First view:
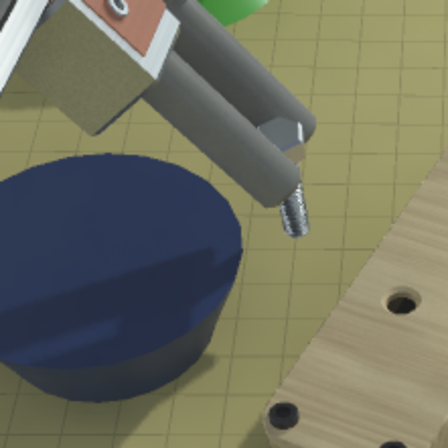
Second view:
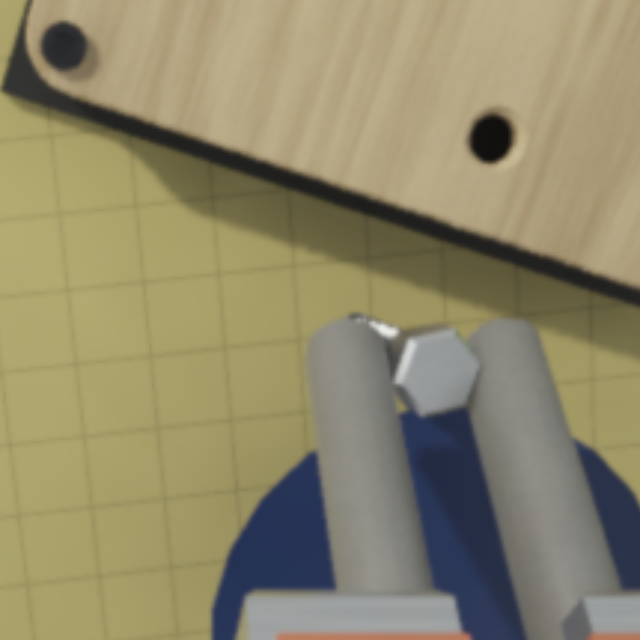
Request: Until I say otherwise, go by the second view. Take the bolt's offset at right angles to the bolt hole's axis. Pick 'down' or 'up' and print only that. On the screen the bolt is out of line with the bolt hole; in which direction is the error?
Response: down
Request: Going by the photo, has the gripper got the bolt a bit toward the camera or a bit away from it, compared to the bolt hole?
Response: A bit toward the camera, 12.4 mm.
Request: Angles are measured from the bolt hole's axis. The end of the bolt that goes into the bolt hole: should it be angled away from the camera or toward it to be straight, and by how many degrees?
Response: Away from the camera, 4°
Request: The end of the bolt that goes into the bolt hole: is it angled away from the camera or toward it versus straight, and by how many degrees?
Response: Toward the camera, 4°
